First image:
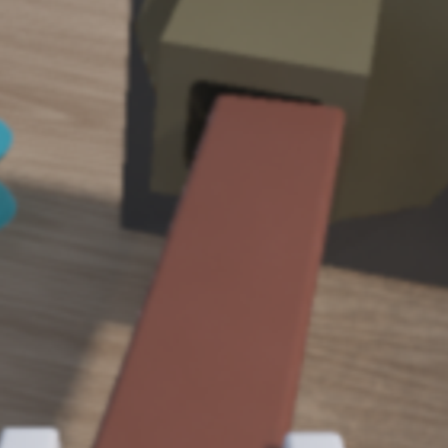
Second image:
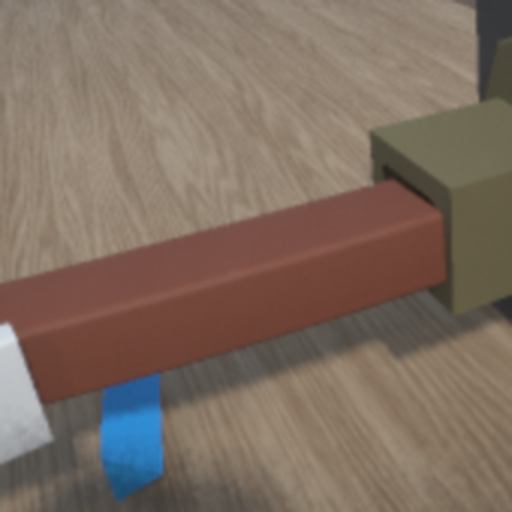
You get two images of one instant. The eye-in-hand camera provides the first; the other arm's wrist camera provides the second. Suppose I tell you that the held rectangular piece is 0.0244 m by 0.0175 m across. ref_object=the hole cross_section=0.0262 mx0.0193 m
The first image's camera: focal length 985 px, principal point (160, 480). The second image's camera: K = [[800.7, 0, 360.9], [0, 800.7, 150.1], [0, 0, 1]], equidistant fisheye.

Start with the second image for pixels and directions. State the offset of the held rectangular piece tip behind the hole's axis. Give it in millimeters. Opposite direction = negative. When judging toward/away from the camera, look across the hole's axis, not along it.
-3.9
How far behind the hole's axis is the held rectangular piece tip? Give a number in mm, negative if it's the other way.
-3.9
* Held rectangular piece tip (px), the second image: (419, 229)
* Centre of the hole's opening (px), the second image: (409, 219)
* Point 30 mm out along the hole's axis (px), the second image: (287, 254)
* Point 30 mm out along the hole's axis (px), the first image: (226, 224)
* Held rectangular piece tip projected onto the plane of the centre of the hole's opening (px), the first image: (276, 142)
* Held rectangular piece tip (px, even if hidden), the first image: (275, 143)
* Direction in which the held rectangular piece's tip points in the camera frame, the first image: [0.21, -0.73, 0.65]
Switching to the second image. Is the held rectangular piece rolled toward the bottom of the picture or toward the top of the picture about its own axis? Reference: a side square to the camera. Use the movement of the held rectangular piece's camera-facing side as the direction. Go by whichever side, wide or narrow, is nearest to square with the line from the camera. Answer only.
Down
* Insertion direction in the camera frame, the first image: [0.21, -0.73, 0.65]
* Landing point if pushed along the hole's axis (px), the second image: (419, 228)
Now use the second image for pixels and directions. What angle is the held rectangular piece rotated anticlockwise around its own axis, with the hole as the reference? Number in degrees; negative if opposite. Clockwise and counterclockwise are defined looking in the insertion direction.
4
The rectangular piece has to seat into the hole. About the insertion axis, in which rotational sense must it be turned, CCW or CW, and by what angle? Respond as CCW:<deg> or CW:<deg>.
CW:4
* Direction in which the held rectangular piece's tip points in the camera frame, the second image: [0.90, -0.23, 0.36]
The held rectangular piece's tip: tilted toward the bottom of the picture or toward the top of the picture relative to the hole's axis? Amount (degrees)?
0°
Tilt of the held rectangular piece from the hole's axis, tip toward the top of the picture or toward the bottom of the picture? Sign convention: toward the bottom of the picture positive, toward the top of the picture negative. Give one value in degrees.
0
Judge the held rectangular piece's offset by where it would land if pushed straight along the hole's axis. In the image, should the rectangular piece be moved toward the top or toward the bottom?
Top
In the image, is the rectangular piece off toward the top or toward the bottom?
Bottom
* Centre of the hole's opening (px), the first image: (251, 137)
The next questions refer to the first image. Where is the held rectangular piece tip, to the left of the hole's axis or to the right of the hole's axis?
Right
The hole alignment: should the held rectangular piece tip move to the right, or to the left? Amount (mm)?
4.8 mm left
